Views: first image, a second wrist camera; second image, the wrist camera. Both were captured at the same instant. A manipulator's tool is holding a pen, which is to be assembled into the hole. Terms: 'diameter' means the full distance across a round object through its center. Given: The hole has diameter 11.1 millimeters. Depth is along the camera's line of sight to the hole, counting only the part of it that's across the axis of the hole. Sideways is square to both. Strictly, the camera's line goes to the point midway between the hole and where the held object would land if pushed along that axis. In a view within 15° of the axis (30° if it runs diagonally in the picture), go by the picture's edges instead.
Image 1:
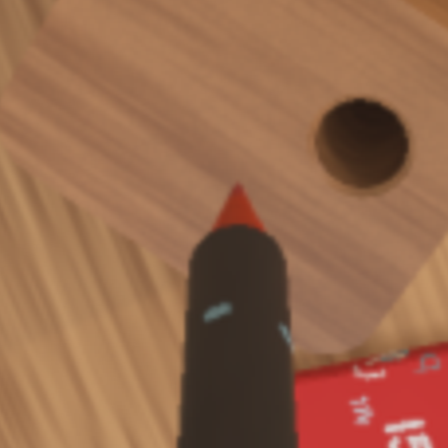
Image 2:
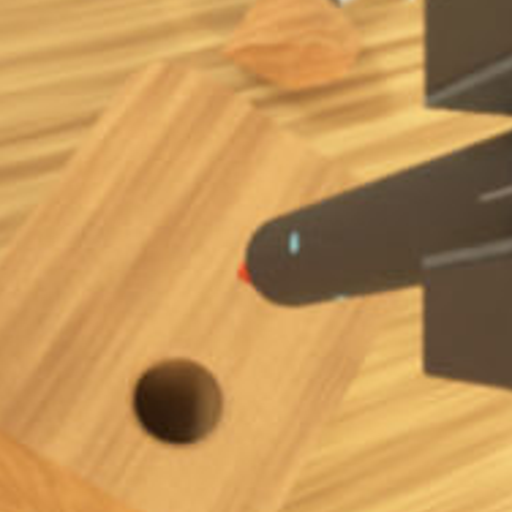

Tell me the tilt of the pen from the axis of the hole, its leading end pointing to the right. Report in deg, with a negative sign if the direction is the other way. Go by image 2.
0.6

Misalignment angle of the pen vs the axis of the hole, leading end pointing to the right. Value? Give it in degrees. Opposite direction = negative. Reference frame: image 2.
0.6

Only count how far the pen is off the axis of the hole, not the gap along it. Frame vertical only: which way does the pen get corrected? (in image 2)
Toward the bottom

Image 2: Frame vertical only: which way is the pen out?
Toward the top

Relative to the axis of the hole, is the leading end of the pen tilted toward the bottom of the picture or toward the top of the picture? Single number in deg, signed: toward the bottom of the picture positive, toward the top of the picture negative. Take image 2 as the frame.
-11.1

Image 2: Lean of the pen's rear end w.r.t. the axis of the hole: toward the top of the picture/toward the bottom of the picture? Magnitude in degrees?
down, 11.1°
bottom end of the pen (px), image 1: [237, 187]
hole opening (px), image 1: [360, 146]
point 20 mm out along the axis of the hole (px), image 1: [336, 206]
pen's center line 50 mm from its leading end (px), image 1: [237, 421]
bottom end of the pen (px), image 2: [240, 274]
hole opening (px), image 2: [180, 399]
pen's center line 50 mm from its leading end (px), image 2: [384, 236]
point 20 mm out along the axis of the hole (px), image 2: [222, 367]
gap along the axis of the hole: 21.4 mm
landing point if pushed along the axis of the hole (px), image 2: [194, 318]
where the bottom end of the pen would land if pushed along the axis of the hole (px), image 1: [272, 125]
